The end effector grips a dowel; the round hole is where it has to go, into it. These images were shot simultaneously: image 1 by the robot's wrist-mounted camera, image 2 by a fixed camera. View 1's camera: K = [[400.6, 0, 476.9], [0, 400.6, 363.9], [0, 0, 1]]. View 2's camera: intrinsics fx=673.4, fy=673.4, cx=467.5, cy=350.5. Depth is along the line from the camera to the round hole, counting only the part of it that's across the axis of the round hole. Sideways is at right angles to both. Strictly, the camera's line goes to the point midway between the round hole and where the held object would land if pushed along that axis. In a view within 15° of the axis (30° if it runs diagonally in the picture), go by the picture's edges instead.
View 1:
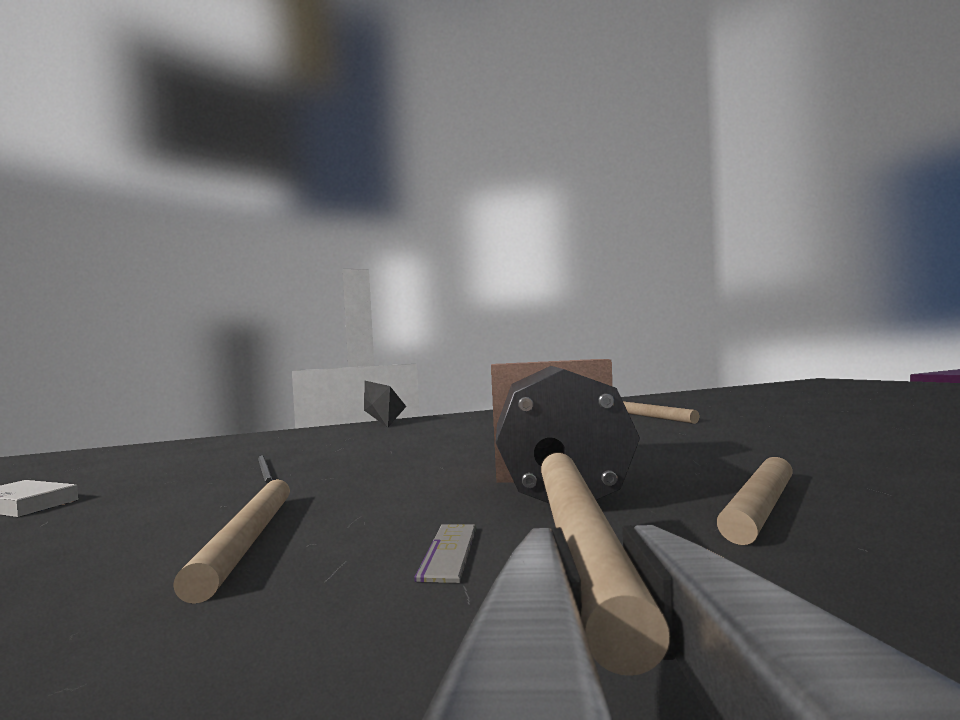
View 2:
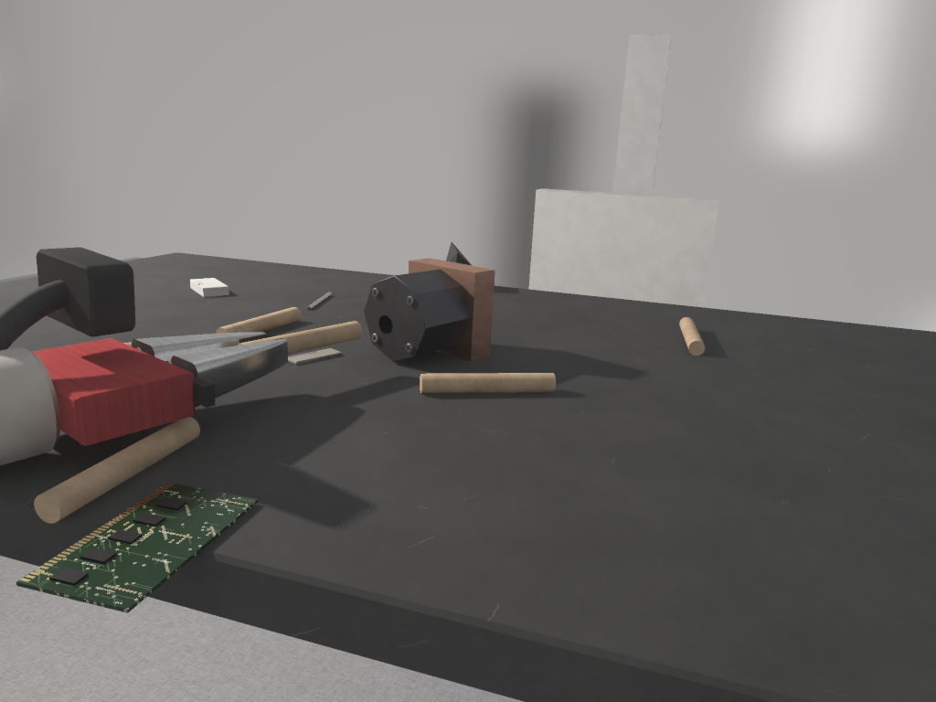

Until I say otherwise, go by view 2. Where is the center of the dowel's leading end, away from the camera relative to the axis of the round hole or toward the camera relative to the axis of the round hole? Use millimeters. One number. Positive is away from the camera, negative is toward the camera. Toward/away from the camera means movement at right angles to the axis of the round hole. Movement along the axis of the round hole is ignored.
-0.2
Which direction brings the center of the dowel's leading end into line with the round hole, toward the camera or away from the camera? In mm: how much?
0.2 mm away
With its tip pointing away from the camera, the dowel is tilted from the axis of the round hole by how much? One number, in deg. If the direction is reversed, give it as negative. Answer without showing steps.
-1
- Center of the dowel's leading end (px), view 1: [558, 469]
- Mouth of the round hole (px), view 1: [549, 453]
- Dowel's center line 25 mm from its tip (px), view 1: [567, 491]
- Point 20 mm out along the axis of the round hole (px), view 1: [555, 465]
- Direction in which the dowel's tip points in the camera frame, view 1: [0.08, -0.03, 1.00]
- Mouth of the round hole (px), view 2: [385, 324]
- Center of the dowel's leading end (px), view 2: [356, 330]
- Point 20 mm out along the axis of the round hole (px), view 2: [365, 329]
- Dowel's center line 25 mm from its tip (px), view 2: [328, 335]
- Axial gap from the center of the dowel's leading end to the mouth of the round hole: 29.3 mm
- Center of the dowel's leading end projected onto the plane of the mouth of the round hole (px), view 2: [385, 323]
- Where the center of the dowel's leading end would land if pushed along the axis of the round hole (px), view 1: [549, 451]
